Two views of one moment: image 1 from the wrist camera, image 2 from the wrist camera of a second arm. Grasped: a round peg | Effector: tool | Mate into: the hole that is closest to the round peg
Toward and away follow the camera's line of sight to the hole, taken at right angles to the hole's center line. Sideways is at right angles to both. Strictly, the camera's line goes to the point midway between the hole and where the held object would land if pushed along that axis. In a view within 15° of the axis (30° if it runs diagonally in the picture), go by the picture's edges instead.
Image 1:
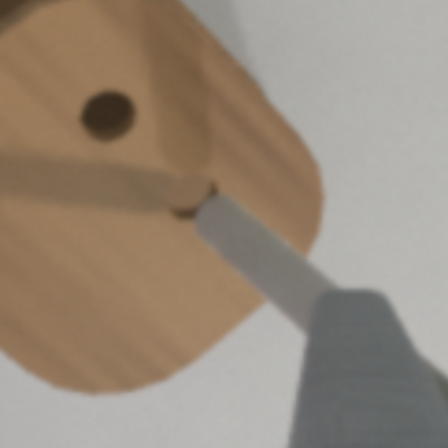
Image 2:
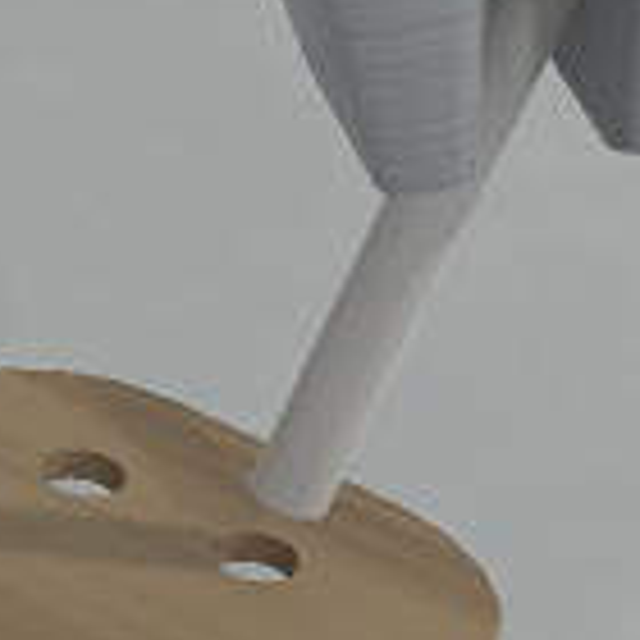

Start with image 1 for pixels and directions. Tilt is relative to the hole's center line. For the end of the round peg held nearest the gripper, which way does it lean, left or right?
right
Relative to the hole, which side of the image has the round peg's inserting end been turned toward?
Left
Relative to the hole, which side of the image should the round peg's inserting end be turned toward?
Right
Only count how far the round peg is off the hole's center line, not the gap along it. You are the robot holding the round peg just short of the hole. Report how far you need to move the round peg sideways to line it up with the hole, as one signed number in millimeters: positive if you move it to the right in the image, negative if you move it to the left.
-1 mm
